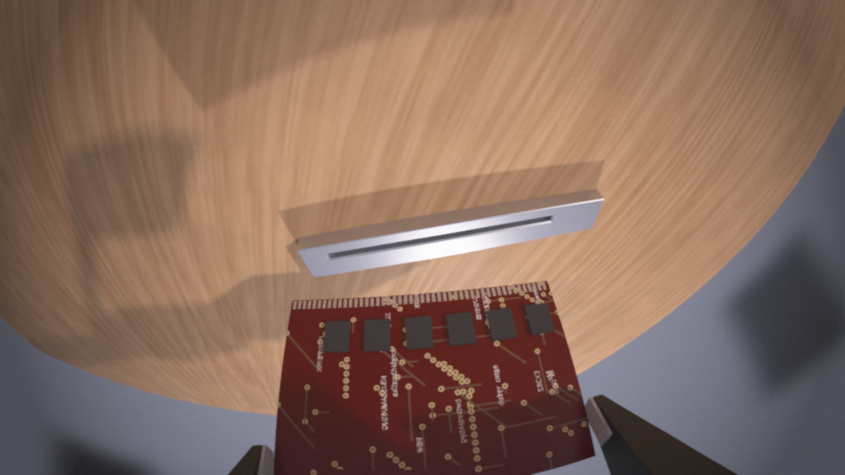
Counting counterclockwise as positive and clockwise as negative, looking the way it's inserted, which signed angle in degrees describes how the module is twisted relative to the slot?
-3°
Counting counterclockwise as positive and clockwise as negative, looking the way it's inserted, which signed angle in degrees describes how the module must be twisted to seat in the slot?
3°
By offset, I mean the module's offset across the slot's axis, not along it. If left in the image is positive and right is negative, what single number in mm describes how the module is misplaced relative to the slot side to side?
+13 mm
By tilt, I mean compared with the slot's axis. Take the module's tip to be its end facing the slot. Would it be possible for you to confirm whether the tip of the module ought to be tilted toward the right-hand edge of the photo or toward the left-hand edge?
It ought to be tilted toward the left-hand edge.
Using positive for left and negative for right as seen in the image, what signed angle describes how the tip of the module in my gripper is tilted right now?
-4°
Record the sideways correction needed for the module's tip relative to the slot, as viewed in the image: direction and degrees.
Left, 4°
